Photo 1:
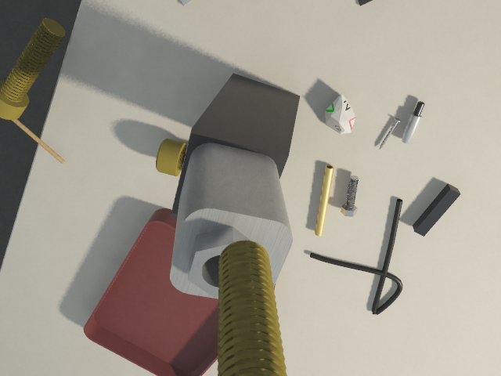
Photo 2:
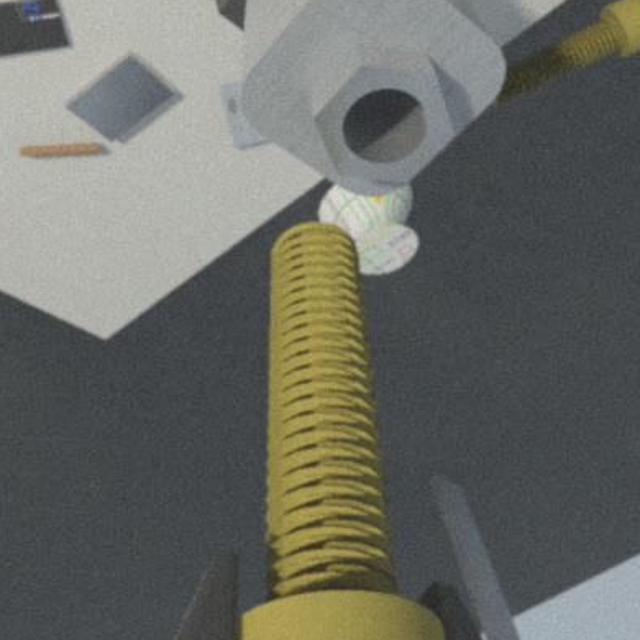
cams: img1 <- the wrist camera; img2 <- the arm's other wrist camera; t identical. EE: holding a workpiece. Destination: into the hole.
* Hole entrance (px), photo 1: (223, 271)
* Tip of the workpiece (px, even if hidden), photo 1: (243, 259)
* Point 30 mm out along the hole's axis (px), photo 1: (224, 323)
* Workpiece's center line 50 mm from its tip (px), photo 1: (251, 364)
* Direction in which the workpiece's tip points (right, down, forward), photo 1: [-0.06, -0.47, 0.88]
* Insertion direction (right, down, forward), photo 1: [-0.06, -0.54, 0.84]
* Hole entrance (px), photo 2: (385, 127)
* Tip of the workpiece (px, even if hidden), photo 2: (315, 252)
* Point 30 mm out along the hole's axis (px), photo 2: (405, 199)
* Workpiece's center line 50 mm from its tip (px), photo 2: (324, 451)
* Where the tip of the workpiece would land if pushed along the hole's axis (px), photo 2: (310, 199)
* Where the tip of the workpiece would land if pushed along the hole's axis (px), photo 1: (241, 226)

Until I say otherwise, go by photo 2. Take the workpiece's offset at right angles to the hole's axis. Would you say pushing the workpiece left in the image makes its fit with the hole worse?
Yes

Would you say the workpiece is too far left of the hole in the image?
Yes

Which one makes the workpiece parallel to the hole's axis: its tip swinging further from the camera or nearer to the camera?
Further

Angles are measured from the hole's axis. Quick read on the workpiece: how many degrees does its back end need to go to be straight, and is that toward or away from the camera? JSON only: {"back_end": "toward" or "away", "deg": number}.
{"back_end": "toward", "deg": 4}

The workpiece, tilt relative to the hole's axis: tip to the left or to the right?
Right

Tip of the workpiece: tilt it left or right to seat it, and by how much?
Left by 2°

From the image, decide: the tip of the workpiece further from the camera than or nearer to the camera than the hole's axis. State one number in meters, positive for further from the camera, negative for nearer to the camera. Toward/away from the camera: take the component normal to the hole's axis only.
0.017

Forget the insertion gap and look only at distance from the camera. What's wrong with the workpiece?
Too far from the camera.

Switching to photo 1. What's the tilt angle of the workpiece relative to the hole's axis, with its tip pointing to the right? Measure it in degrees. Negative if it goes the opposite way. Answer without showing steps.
0
